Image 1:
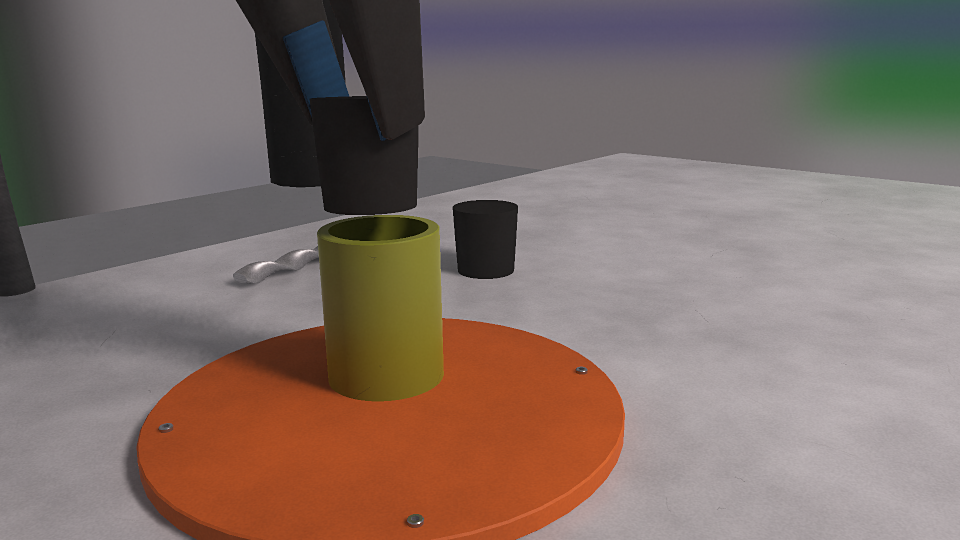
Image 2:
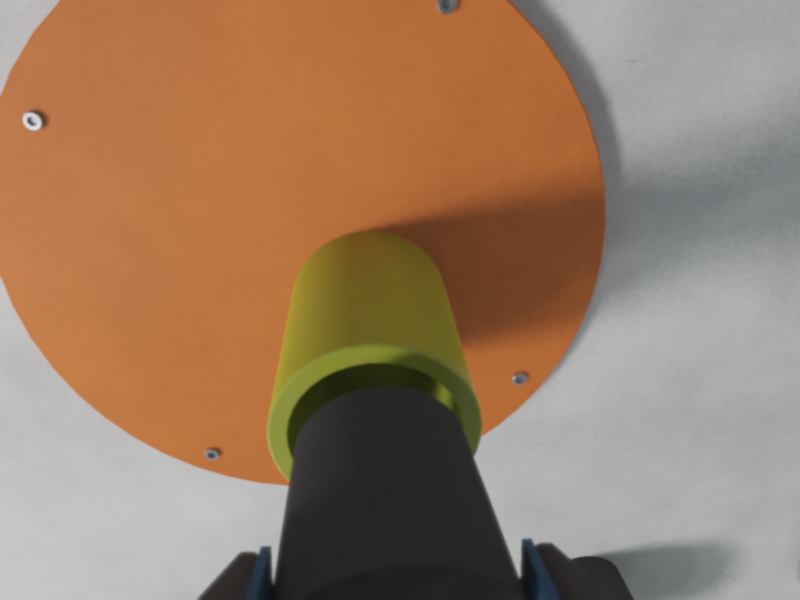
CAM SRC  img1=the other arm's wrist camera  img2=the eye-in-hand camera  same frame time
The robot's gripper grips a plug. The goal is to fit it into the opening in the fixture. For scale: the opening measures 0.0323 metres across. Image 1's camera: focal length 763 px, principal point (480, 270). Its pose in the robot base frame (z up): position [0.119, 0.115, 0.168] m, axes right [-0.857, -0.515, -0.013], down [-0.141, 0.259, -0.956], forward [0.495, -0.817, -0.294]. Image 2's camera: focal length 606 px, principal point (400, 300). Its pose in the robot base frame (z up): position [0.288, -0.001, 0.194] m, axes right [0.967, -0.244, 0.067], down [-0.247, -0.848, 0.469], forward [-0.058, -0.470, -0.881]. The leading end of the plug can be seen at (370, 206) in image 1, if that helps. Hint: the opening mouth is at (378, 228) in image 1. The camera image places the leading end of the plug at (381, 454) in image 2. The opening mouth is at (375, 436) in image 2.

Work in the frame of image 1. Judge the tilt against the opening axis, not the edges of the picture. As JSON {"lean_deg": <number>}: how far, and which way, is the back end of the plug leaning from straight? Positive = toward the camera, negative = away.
{"lean_deg": -3}

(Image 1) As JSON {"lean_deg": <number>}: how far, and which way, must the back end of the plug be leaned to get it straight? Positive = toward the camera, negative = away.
{"lean_deg": 3}

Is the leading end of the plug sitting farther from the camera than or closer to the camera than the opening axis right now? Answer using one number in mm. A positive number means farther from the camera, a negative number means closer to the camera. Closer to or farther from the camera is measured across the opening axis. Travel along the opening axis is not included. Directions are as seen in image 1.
-0.8

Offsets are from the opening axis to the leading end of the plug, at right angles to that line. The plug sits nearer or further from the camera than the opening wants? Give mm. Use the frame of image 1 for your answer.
Nearer, 0.8 mm.

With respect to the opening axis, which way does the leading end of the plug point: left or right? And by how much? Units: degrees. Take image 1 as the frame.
0°
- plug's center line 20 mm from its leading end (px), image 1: (367, 143)
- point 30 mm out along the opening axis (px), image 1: (373, 134)
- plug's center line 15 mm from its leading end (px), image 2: (388, 526)
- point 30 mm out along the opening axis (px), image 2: (382, 580)
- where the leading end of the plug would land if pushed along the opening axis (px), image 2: (379, 426)
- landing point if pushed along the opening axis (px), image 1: (372, 229)

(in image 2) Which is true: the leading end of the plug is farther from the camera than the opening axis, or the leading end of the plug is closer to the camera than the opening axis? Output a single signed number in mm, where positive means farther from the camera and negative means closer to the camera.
-2.2

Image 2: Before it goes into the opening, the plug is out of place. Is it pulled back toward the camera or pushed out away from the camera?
Pulled back
